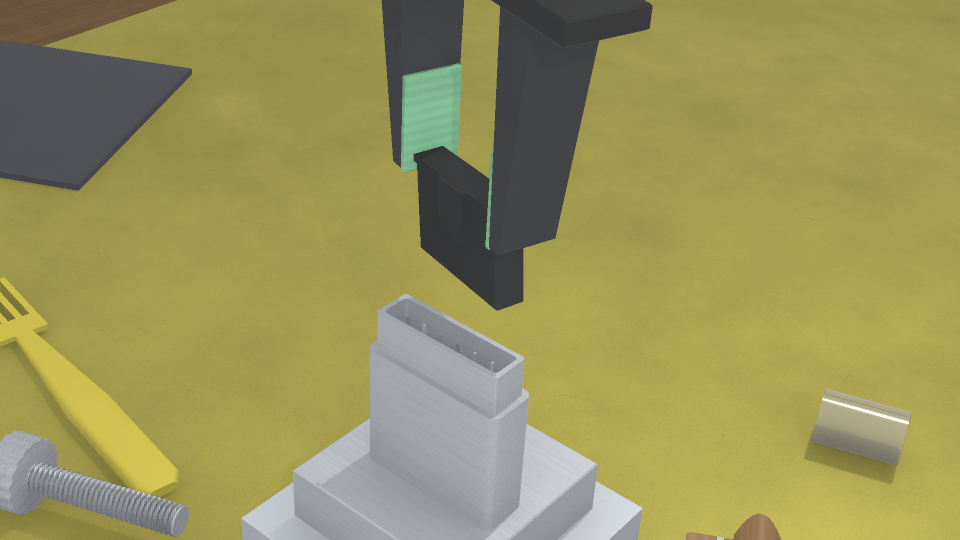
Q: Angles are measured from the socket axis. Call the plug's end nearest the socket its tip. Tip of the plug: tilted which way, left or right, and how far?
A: 4° to the right

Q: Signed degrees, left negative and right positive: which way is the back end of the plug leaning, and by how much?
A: -4°

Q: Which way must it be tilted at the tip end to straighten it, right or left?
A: left

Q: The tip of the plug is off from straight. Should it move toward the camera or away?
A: away

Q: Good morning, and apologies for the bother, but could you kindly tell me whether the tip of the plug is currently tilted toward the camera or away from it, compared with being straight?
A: Toward

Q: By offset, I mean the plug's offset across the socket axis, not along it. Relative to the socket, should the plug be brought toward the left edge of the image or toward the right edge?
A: It should be brought toward the left edge.

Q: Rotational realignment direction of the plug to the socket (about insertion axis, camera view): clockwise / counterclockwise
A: counterclockwise

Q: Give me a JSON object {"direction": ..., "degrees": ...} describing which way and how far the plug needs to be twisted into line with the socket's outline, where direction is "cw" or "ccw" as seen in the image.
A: {"direction": "ccw", "degrees": 18}

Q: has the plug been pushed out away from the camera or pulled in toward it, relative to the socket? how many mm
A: pushed out away from the camera, 5.7 mm

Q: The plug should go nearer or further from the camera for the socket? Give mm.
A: Nearer, 5.7 mm.

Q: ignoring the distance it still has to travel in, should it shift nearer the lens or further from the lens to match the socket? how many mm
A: nearer the lens, 5.7 mm
